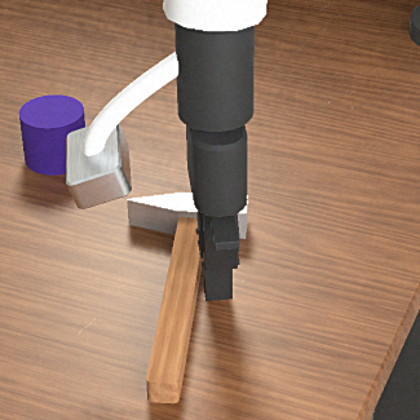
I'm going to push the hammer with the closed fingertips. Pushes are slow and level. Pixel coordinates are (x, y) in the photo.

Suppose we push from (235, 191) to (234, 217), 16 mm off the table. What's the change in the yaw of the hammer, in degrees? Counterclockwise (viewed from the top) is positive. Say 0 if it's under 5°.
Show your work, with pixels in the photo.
In the photo, it goes mostly down.
The center of mass is at (196, 224).
The push's line passes right of the center of mass.
Pushing down, right of the center of mass, turns it clockwise.
Answer: -26
